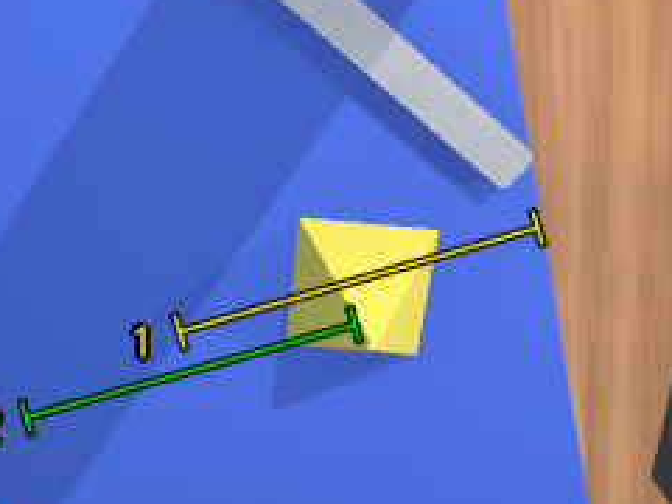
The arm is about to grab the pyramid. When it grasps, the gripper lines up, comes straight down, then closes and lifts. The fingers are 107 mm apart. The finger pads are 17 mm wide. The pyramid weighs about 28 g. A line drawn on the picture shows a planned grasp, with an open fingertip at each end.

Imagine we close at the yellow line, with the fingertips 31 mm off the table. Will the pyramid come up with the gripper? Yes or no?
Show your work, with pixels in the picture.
Open fingertips: (179, 331) and (537, 227)
Way in: clear.
The fingers overlap it by 2 mm from their tips.
They meet a corner or a slope.
That's too steep for friction to hold.
Answer: No
